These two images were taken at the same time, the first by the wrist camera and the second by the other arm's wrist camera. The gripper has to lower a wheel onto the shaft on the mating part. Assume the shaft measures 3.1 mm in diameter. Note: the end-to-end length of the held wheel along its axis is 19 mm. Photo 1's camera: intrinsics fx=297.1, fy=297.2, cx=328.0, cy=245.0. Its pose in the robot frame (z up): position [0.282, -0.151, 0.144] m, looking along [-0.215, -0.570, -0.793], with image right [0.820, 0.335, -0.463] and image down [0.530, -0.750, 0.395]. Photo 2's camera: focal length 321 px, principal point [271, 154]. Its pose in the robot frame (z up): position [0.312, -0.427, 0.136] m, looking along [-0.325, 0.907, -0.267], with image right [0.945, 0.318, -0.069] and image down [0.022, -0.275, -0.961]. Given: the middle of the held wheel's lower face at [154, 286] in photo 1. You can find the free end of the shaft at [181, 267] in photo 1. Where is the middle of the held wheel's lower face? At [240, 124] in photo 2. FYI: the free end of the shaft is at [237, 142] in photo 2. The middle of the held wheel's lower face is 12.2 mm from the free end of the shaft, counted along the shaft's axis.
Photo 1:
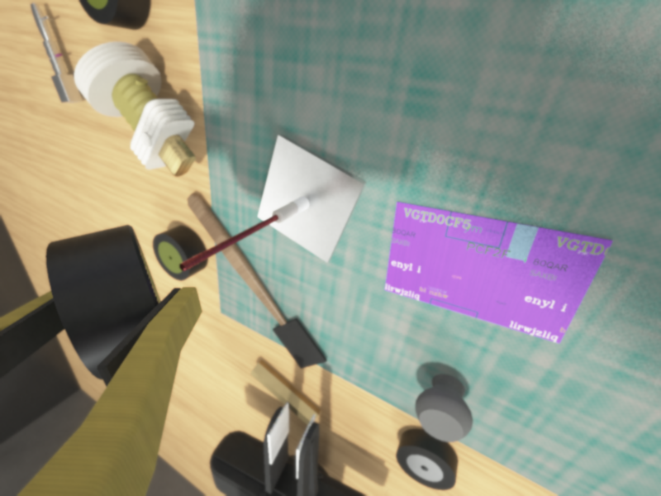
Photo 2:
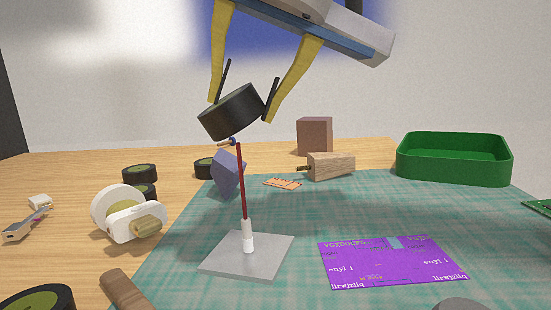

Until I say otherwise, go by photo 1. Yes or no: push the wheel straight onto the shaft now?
No. Swing the wheel's rear end 11.8° toward the bottom of the picture and 25.0° toward the viewer, pivoting on its leading end. Shift the wheel 1.2 mm toward the top of the picture and 2.4 mm away from the viewer. Then slide it straight on.
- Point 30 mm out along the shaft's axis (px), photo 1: [89, 316]
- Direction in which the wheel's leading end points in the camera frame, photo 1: [0.82, -0.30, 0.49]
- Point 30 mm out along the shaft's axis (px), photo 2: [233, 97]
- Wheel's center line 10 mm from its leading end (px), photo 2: [231, 111]
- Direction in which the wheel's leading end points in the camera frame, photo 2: [0.52, 0.80, 0.30]
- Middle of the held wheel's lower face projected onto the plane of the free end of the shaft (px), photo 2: [241, 142]
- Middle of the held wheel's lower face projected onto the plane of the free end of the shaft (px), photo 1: [186, 269]
